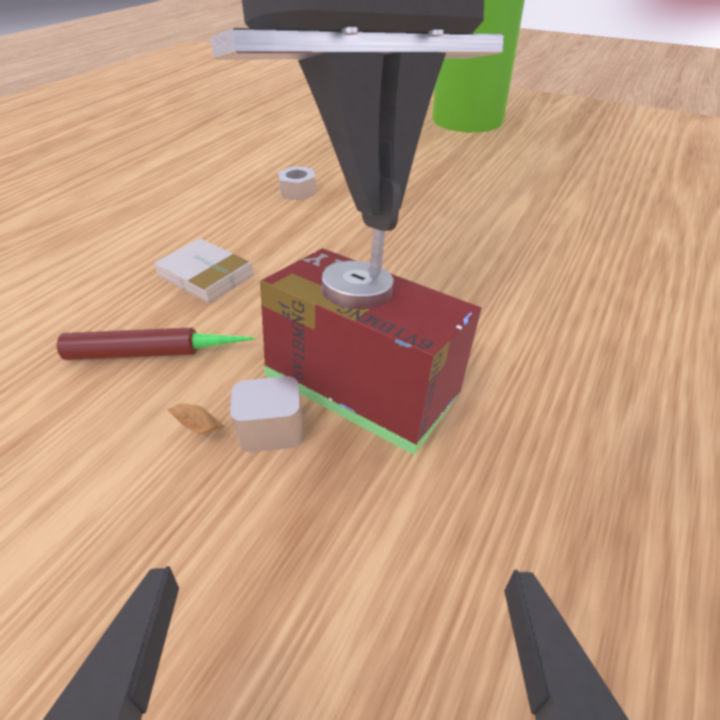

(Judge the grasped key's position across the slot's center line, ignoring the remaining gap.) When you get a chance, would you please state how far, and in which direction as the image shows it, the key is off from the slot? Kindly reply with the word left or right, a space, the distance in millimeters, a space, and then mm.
right 6 mm
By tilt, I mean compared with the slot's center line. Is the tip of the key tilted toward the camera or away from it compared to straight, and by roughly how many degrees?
Toward the camera, 12.7°
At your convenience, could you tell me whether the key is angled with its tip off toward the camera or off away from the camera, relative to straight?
Toward
